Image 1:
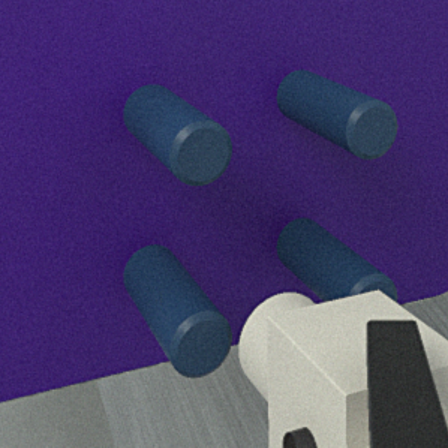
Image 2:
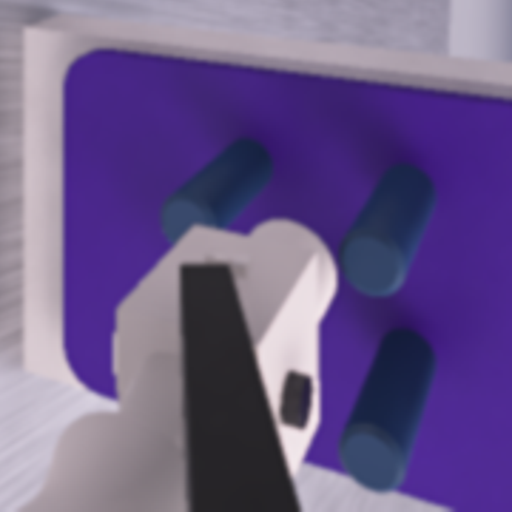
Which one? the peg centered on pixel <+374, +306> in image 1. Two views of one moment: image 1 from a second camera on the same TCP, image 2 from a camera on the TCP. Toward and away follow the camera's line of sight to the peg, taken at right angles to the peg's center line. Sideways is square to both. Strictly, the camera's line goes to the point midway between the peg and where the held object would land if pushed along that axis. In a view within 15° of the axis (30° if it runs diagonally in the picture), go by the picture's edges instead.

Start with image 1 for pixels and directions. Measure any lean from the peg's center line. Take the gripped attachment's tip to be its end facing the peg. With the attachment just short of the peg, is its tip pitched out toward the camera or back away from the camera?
Back away from the camera
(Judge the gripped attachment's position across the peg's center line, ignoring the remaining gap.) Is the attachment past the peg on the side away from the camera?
No
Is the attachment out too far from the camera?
No
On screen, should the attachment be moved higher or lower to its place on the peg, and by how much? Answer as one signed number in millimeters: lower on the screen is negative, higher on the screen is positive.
+14.2 mm
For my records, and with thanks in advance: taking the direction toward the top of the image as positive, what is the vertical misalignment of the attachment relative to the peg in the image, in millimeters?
-14.2 mm
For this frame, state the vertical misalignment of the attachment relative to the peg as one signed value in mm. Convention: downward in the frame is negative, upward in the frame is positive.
-14.2 mm
